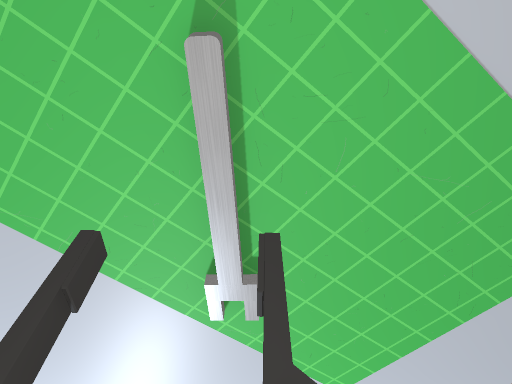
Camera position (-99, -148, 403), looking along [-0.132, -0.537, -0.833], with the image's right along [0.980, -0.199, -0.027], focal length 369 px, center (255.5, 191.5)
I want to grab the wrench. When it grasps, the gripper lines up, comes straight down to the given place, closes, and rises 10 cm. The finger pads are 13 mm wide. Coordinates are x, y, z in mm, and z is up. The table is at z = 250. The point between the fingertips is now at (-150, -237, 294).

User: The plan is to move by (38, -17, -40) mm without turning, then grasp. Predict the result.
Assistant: A finger hits the wrench on the way in.

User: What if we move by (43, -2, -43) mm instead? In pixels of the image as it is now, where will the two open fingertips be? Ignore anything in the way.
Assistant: (221, 173) and (349, 175)

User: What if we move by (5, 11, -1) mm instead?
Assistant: (106, 217) and (266, 219)

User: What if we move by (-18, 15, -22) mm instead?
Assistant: (70, 188) and (212, 189)

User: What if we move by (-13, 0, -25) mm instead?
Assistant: (99, 209) and (232, 211)
